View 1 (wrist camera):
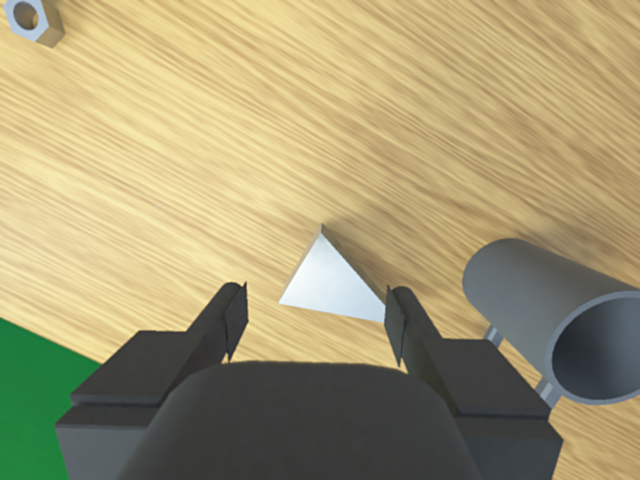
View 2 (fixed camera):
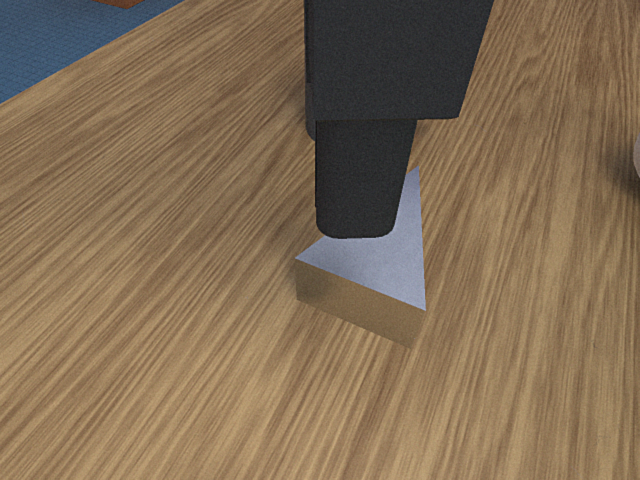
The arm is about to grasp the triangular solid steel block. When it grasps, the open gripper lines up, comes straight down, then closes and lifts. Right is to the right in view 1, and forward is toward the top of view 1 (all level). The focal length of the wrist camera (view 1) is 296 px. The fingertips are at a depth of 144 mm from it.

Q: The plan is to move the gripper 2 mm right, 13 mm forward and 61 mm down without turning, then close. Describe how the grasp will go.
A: The fingers miss it, and close on air.

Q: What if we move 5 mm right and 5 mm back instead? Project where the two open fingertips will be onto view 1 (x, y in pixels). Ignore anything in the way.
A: (258, 311) and (394, 315)

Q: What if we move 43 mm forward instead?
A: (241, 215) and (390, 219)
